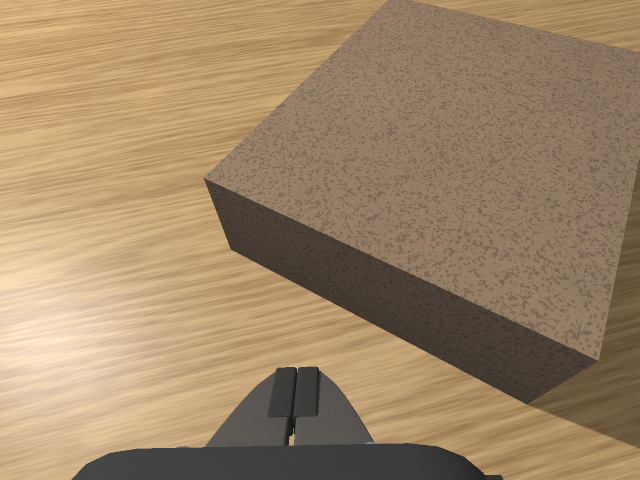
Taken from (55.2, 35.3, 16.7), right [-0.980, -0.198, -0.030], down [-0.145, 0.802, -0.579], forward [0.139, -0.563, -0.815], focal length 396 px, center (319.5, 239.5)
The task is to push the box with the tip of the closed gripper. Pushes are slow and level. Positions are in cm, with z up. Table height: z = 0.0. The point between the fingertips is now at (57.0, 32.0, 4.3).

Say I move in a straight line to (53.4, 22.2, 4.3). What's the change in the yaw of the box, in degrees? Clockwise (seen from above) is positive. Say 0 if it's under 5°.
0
